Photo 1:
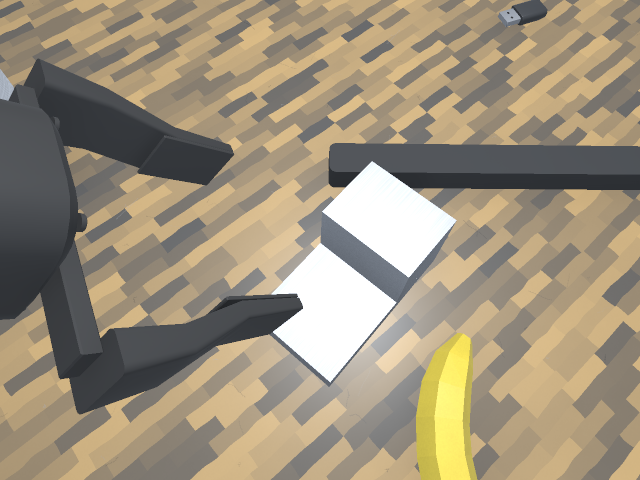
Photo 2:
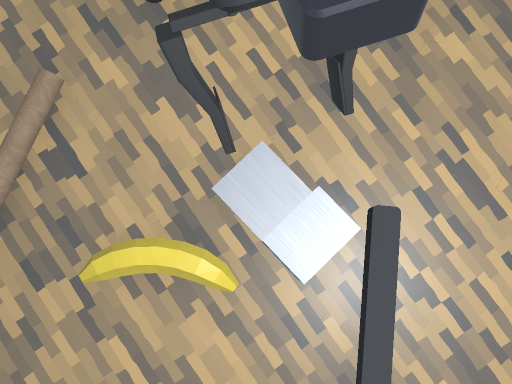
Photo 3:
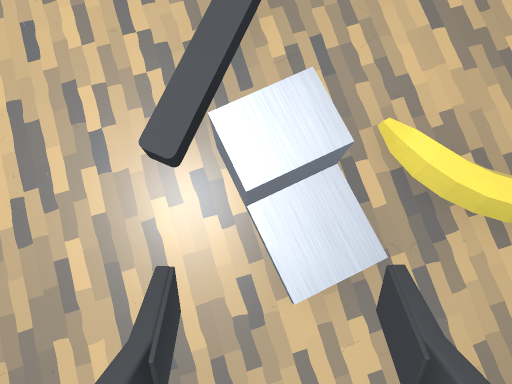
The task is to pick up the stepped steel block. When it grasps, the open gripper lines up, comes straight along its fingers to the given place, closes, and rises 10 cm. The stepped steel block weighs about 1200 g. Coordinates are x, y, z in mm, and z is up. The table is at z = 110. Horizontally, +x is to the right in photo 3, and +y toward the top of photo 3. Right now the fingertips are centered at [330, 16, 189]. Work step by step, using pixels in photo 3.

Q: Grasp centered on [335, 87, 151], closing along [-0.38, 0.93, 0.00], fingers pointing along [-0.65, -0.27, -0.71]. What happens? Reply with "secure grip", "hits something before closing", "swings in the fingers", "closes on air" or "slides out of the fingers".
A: Open fingertips: [255, 69] and [313, 199]
Their height above the table: 41 mm
Way in: clear.
The fingers overlap it by 24 mm from their tips.
Width at the pads: 42 mm
Once gripped, the pads press on it head-on.
Weight: about 1200 g
Center of mass: [287, 169]
The pads can hold that.
Answer: secure grip
